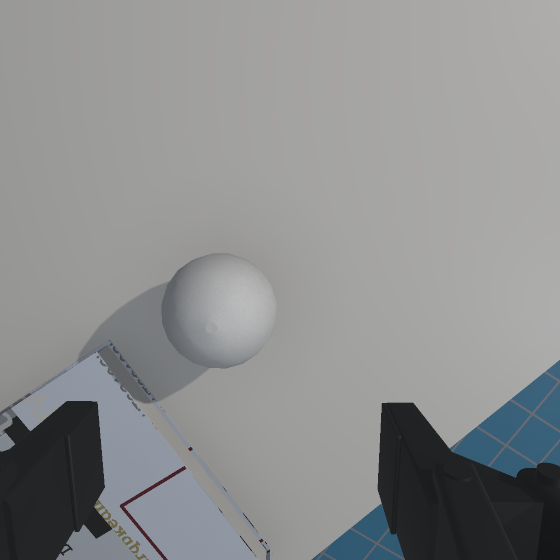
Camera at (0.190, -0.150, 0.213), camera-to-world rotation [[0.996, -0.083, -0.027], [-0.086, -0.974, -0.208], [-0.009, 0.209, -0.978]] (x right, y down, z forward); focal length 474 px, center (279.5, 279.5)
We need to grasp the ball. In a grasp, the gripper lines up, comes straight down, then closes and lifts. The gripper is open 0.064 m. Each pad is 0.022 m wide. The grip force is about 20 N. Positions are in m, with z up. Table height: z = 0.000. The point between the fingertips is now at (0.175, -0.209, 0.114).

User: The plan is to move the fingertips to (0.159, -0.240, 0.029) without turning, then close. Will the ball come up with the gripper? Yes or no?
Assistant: No
